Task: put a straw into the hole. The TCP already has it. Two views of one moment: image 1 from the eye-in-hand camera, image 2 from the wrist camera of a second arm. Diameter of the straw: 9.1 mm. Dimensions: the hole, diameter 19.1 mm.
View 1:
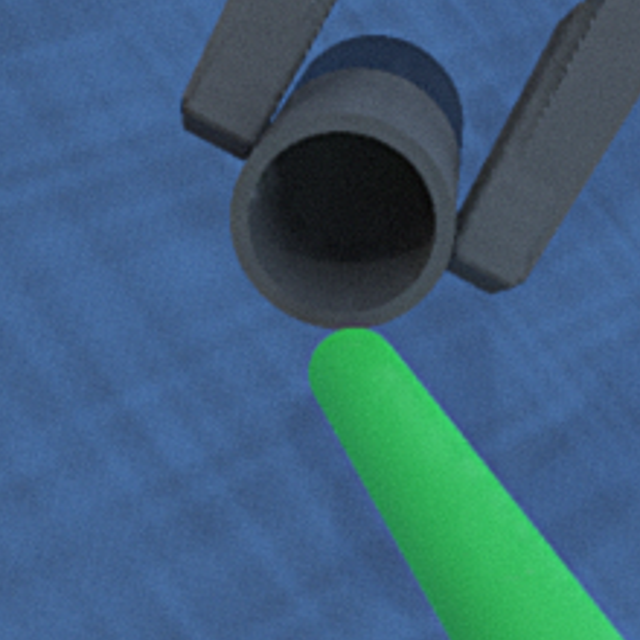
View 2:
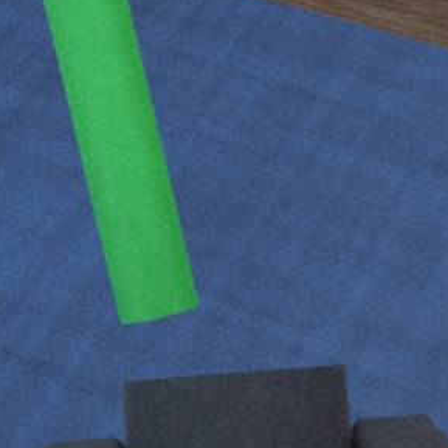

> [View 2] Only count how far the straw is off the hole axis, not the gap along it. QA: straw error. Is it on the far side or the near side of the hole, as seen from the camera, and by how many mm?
Far side, 11.6 mm
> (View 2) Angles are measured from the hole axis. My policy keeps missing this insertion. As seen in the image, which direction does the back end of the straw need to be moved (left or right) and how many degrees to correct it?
Right, 9 degrees
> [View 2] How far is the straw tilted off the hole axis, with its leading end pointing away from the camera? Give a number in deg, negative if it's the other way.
9
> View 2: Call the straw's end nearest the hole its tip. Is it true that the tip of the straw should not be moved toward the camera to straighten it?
No
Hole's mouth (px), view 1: [342, 223]
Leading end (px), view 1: [353, 372]
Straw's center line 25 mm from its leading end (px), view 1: [395, 434]
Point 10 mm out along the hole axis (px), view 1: [335, 245]
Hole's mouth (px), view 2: [233, 372]
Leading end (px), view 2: [160, 313]
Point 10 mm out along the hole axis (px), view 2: [226, 275]
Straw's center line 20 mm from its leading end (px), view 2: [119, 141]
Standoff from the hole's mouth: 7.3 mm
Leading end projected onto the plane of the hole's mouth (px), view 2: [164, 377]
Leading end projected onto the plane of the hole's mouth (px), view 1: [358, 352]
